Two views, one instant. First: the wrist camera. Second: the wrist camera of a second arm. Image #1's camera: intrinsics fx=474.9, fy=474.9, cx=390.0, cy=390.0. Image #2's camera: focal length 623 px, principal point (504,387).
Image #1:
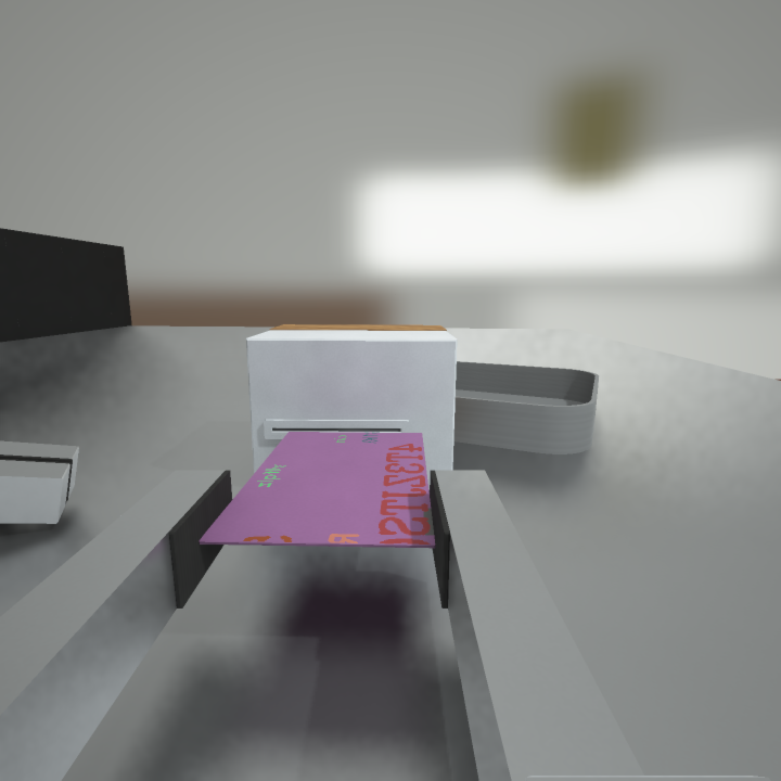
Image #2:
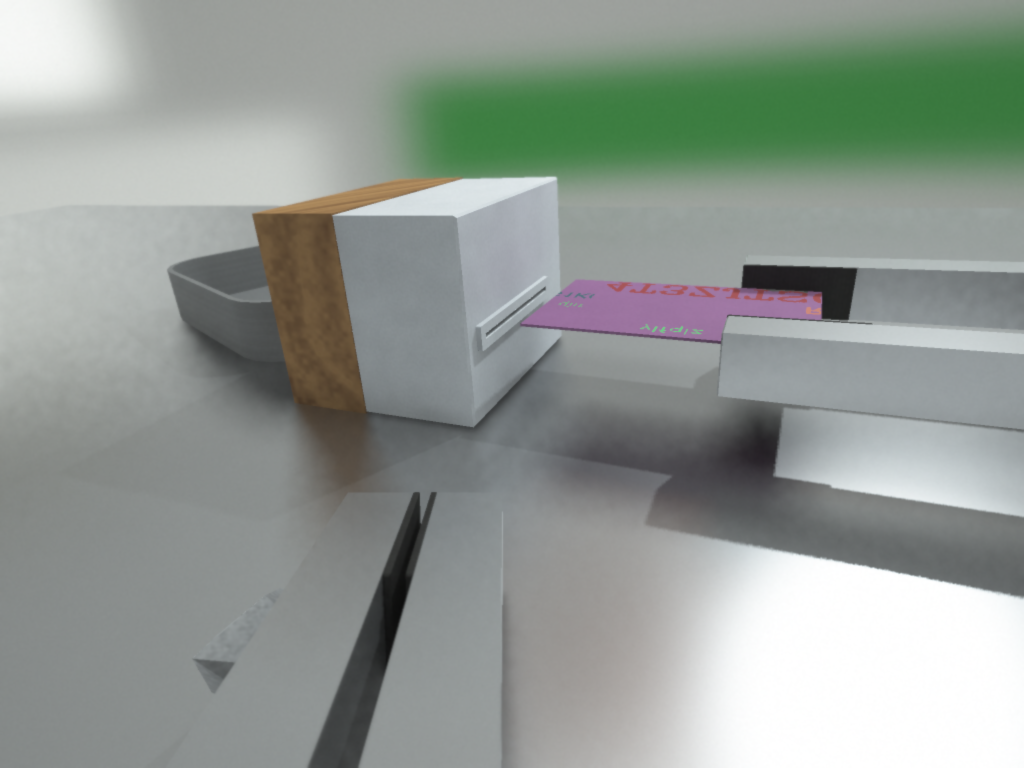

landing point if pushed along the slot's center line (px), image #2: (527,299)
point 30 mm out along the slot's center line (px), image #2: (603,315)
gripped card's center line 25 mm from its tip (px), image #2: (619,305)
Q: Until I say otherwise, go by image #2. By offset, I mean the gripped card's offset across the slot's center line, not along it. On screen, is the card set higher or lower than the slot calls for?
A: higher
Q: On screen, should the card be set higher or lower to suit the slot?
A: lower
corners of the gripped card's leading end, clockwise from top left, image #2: (521,322), (574,280), (574,282), (521,324)
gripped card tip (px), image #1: (355,433)
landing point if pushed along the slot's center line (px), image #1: (356,427)
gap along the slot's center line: 9 mm
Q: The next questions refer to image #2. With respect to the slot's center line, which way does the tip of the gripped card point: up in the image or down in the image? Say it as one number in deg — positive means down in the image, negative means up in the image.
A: -1
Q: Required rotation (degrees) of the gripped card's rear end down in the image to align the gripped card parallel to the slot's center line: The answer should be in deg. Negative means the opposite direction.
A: -1
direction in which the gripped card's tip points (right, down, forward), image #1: [0.03, -0.21, 0.98]
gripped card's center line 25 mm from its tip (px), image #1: (347,454)
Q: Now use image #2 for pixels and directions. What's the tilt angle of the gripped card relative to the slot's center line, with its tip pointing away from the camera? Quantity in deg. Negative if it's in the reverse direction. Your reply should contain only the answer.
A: +2
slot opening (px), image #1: (336,430)
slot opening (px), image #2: (519,309)
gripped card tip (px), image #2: (550,300)
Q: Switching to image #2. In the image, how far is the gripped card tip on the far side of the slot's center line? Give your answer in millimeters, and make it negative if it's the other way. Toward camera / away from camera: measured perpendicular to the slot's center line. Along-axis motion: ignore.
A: +8
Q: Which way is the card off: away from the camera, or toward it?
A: away
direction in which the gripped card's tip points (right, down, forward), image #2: [-0.90, -0.12, 0.41]
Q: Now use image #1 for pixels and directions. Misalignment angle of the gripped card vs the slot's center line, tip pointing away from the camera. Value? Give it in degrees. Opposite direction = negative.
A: -1
